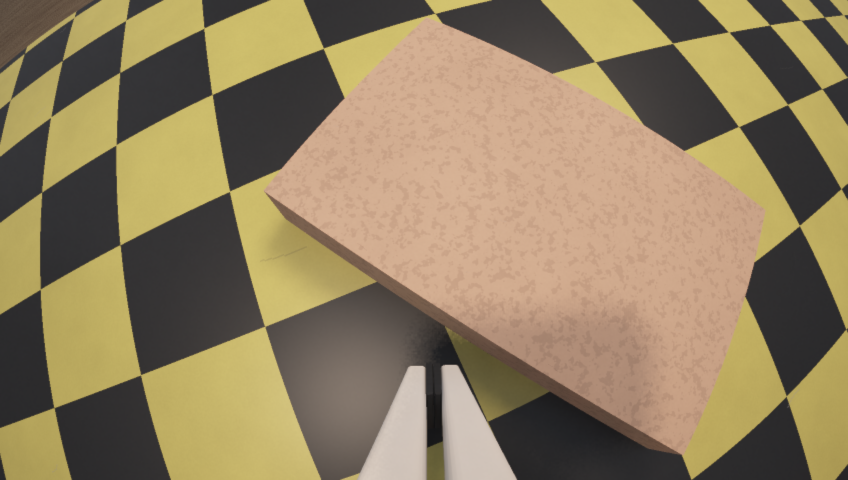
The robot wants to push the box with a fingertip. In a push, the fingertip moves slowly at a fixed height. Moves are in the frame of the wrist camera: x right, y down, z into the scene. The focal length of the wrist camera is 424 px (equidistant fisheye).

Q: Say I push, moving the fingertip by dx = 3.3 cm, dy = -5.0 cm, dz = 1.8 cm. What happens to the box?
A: It slides along with almost no turn.
